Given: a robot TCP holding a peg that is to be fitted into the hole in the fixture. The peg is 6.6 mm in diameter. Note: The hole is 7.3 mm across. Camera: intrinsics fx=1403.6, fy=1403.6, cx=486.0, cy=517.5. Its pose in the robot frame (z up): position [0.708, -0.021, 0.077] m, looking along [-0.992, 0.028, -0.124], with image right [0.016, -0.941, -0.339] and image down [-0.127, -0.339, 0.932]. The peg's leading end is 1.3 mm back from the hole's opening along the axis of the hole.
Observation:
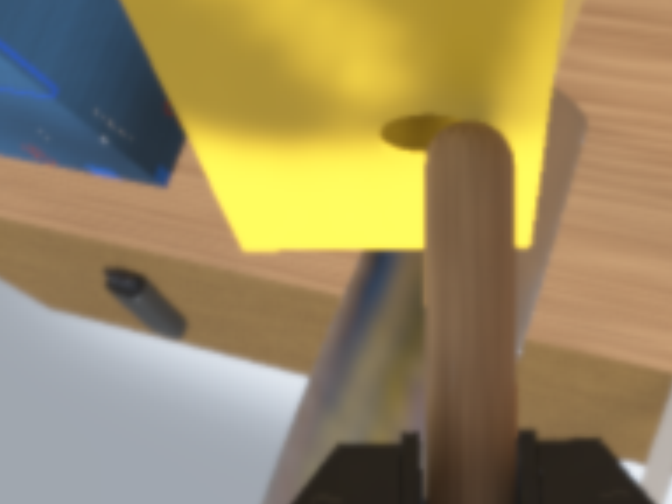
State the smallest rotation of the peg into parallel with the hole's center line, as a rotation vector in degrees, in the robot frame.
[1, 7, 3]
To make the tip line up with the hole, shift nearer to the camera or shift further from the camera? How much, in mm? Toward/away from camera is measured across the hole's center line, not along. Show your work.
Tip at (469,122), hole at (428,134)
Gap along the axis ≈ 1.3 mm
Pushed straight in, it lands at (469,105)
Its miss has a component of 28.4 px nearer to the camera
Scale that way ≈ 5.55 px/mm
Offset = 28.4 / 5.55 = 5.1 mm
Answer: 5.1 mm further
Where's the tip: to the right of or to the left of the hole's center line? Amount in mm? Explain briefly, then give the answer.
Tip at (469,122), hole at (428,134)
Gap along the axis ≈ 1.3 mm
Pushed straight in, it lands at (469,105)
Its miss has a component of 41.5 px to the right
Scale that way ≈ 13.62 px/mm
Offset = 41.5 / 13.62 = 3.0 mm
Answer: 3.0 mm right
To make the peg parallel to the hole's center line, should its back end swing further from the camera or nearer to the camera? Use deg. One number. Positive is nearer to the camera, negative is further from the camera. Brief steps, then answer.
If it were straight, the peg would be seen about 67° from end-on
It's seen about 75° from end-on
Its back end leans 75 - 67 = 8° further from the camera, so its tip points nearer to the camera
Answer: 8
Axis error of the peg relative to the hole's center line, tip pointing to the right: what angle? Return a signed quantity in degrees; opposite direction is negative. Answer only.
1
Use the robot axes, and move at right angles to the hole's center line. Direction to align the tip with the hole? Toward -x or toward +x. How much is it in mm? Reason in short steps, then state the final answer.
Move to the right ≈ -3.0 mm, along [-0.01, -0.93, -0.35]
Move further from the camera ≈ 5.1 mm, along [-1.00, 0.01, 0.00]
x: -3.0 × -0.01 + 5.1 × -1.0 = -5.1 mm
Answer: 5.1 mm -x
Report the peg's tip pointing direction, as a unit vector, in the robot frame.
[0.13, 0.34, -0.93]
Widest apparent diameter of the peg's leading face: 42 px
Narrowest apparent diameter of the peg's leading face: 12 px
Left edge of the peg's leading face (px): (448,122)
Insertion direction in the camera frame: [-0.02, -0.99, 0.13]
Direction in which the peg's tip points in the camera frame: [0.00, -1.00, -0.01]
